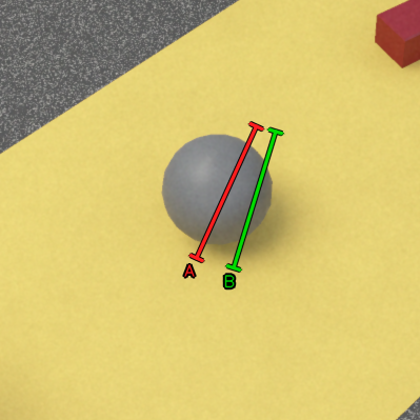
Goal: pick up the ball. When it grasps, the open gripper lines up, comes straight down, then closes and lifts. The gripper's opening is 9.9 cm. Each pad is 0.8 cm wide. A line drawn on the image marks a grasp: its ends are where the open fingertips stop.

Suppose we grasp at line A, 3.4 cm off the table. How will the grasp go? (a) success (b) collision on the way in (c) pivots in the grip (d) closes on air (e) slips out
a
